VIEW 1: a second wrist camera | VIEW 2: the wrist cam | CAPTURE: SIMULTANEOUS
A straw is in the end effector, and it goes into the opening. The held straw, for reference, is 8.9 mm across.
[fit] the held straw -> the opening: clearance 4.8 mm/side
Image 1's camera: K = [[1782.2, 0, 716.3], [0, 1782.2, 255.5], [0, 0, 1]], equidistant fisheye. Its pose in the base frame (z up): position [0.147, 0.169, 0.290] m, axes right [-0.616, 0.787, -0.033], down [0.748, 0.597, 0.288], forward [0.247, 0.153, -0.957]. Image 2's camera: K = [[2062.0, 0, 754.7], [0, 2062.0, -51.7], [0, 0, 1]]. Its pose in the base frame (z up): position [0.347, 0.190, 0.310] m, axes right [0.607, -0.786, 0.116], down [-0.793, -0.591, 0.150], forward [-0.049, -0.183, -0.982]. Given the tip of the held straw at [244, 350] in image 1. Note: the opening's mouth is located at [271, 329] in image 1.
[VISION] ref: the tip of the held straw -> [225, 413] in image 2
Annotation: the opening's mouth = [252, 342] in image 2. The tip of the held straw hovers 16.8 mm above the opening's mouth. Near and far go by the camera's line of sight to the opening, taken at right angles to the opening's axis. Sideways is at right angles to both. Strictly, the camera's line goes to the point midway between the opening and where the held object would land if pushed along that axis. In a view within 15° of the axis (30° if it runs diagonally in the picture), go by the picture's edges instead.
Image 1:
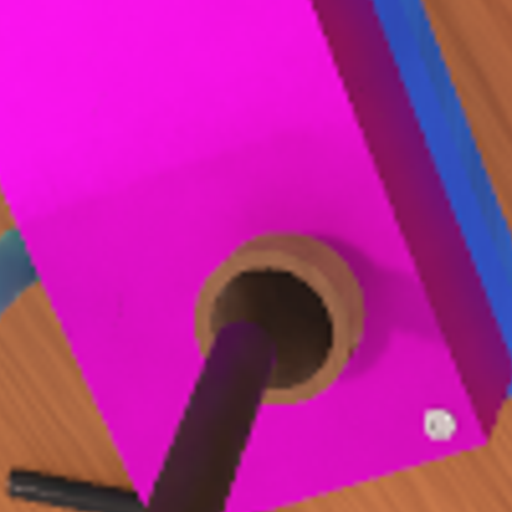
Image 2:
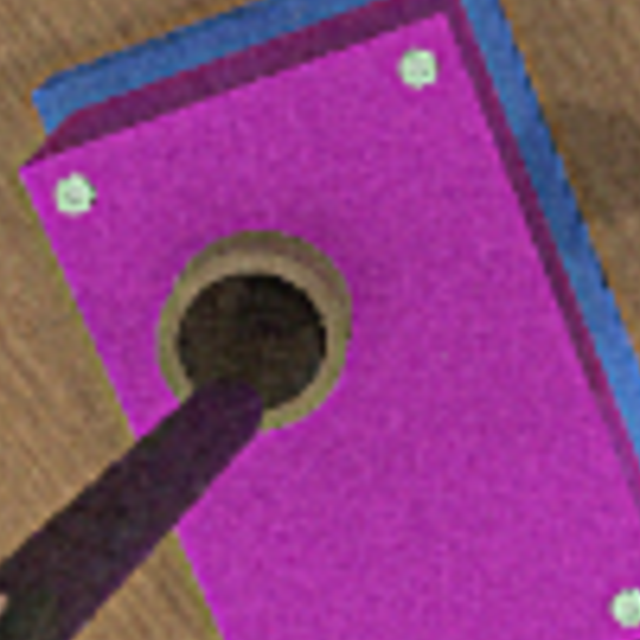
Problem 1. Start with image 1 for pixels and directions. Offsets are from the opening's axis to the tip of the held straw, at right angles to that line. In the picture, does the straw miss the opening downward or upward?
It misses upward in the picture.
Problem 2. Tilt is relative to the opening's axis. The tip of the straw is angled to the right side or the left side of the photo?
It is angled to the left side.
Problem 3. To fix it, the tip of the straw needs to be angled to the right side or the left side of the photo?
It needs to be angled to the right side.
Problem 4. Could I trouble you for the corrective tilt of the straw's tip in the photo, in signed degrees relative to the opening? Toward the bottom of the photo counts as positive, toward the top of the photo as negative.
+9°
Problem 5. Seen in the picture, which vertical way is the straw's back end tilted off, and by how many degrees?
Down, 9°
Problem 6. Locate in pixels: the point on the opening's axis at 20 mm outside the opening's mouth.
[231, 377]
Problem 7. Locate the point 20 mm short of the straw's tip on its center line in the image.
[215, 427]
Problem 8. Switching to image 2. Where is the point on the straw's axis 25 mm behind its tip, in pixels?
[173, 465]
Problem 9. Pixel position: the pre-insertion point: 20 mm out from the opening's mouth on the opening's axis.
[230, 400]
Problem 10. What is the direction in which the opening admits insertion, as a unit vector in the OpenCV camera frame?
[-0.12, -0.15, 0.98]
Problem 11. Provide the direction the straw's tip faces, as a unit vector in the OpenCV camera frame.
[-0.04, 0.01, 1.00]
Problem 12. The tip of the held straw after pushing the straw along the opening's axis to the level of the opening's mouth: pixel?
[243, 364]
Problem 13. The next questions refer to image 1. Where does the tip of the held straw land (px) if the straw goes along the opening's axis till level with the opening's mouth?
[277, 310]
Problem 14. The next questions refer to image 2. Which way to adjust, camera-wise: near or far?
Near.
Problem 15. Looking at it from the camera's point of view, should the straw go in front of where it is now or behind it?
front
